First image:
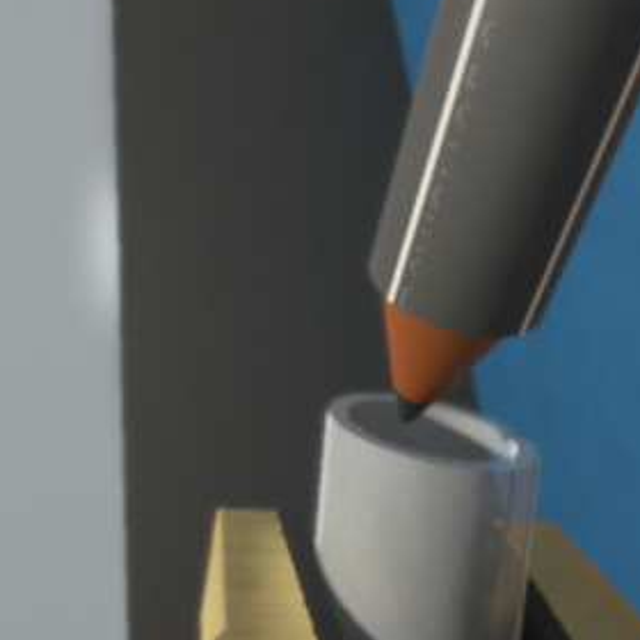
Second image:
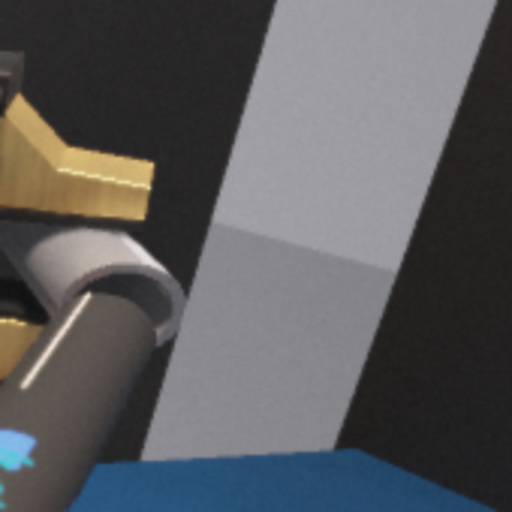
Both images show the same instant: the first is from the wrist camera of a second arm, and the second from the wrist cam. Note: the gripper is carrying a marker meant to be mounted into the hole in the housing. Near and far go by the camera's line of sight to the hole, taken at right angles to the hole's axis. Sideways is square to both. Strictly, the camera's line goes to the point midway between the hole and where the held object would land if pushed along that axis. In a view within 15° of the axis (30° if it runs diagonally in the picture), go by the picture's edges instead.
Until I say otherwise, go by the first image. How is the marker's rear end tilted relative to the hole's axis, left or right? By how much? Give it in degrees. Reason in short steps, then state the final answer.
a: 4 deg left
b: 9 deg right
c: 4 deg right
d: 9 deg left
Leading end at [406, 417]
30 mm back along its center line: [516, 103]
If it were straight, that would be at [439, 74]
The difference has a component of 74.2 px right
At about 15.5 px/mm, that's 74.2 / 15.5 = 4.8 mm
Its rear end leans asin(4.8 / 30) = 9° that way, so its leading end points left
So: b
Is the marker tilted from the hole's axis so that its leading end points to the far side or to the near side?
Far side
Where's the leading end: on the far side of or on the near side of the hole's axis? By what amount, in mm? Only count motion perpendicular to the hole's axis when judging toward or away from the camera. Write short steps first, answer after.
The first image: leading end at [406, 417], hole at [427, 427]
The second image: leading end at [122, 300], hole at [120, 310]
Let g be the gap along the axis, d the offset away from the first image's camera, and s the offset to the right in the first image
s ≈ -1.7 mm
In the first image it looks 0.4 mm out along the axis: 0.95 g + 0.32 d = 0.4
In the second image it looks -1.1 mm out along the axis: 0.51 g + 0.79 d + 0.34 s = -1.1
Solving: g = 0.8 mm, d = -1.2 mm
So: 1.2 mm to the near side
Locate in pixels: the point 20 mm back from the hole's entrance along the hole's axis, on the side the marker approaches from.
[449, 202]
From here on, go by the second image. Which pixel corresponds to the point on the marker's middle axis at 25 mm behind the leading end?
[86, 358]
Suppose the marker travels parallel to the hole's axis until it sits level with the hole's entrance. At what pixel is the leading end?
[119, 298]
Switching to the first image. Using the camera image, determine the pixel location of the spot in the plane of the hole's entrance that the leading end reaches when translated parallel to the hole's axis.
[405, 427]
